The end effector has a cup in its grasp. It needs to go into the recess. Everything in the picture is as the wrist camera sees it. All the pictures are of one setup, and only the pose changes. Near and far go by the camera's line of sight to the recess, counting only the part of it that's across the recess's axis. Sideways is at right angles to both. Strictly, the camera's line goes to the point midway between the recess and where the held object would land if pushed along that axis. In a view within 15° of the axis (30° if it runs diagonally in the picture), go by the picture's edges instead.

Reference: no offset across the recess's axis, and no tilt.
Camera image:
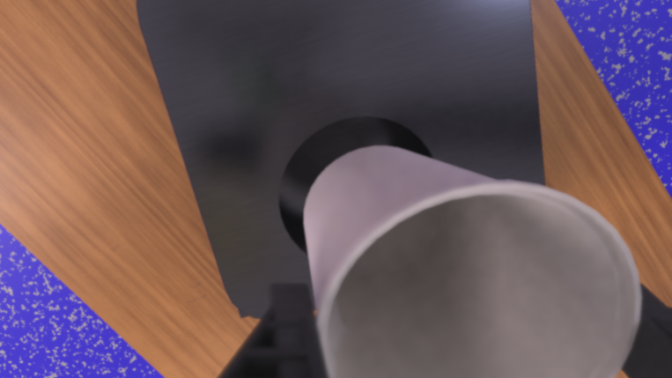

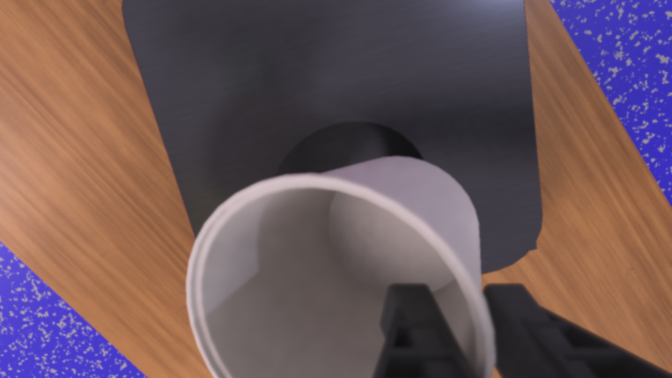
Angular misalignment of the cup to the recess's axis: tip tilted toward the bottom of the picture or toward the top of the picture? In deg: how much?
Down, 2°
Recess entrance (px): (350, 202)
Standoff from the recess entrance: 21.7 mm

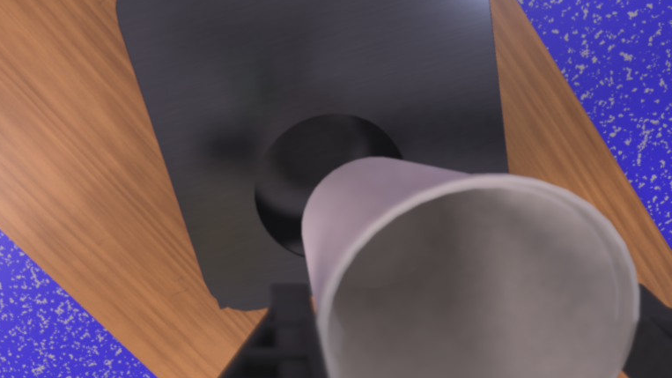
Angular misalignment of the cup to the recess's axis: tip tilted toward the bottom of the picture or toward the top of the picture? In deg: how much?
Down, 3°
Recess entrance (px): (330, 190)
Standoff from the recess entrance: 25.0 mm

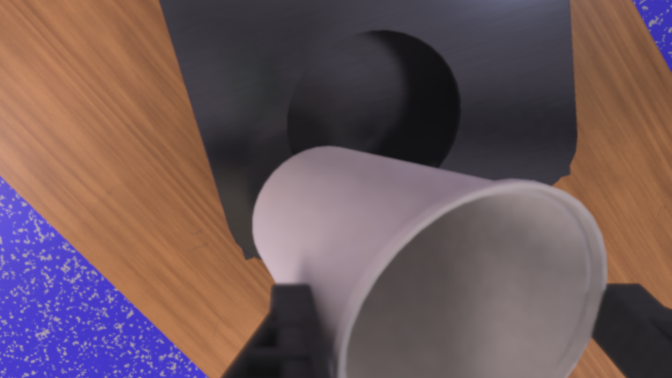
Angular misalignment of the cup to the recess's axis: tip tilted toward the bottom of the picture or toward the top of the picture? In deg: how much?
0°
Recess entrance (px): (373, 121)
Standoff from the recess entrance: 15.1 mm

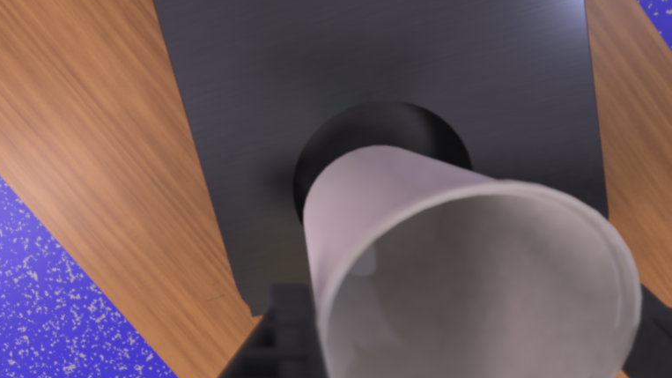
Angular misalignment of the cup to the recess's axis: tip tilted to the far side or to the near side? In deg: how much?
Near side, 8°
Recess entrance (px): (380, 188)
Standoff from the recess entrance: 5.1 mm

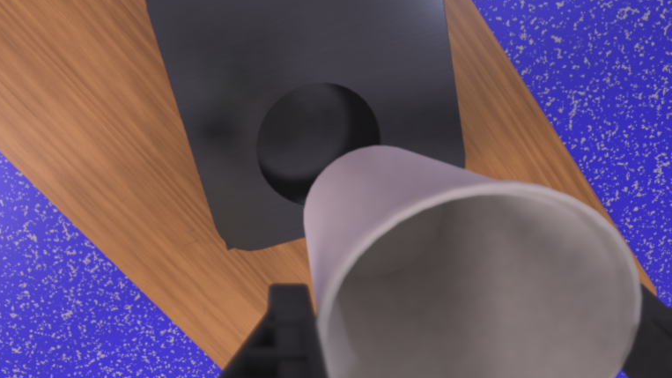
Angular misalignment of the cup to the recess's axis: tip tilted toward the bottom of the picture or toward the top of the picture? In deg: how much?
Up, 1°
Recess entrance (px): (318, 146)
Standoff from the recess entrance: 68.0 mm

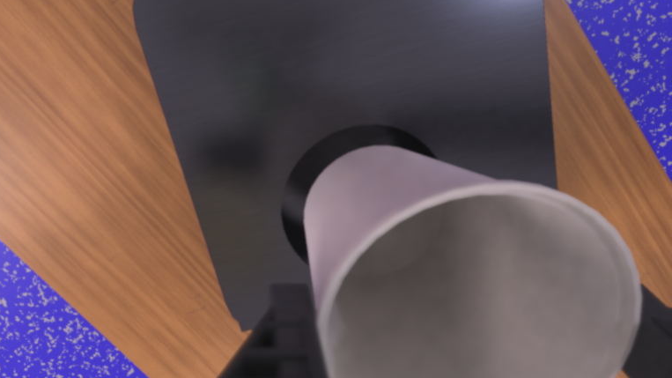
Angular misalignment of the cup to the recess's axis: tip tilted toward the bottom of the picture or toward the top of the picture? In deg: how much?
0°
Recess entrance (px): (363, 206)
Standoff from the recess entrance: 10.6 mm

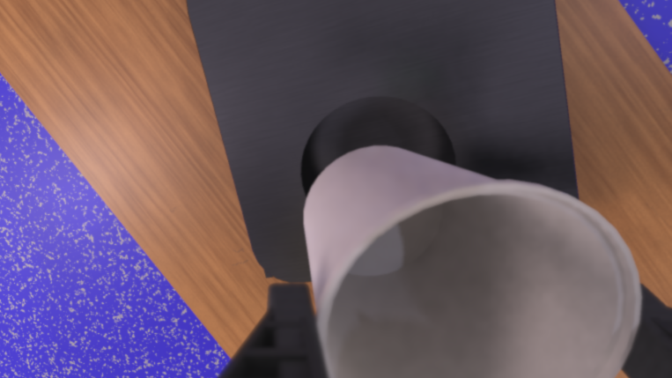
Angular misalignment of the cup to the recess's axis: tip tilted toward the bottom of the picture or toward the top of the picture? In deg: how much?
Up, 2°
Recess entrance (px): (375, 172)
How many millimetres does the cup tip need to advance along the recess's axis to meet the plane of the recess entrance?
Unclear when looking along the axis: roughly 27 to 47 mm. A side view would help.
